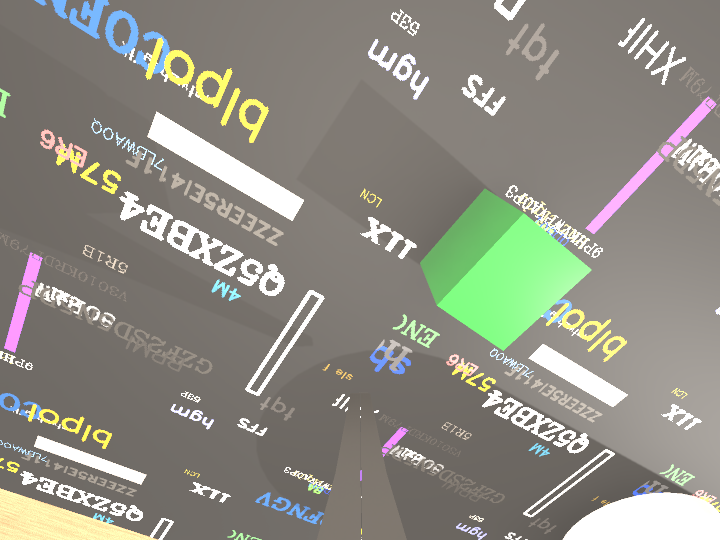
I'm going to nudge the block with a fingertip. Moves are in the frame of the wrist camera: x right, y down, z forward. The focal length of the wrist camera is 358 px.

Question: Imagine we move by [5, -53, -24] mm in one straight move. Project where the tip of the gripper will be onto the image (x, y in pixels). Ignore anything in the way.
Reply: [376, 251]

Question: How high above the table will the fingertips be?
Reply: 16 mm

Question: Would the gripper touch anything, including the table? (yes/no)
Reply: no

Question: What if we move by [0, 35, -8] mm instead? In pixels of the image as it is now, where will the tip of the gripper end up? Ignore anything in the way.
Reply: [360, 501]

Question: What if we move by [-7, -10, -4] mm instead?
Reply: [339, 373]
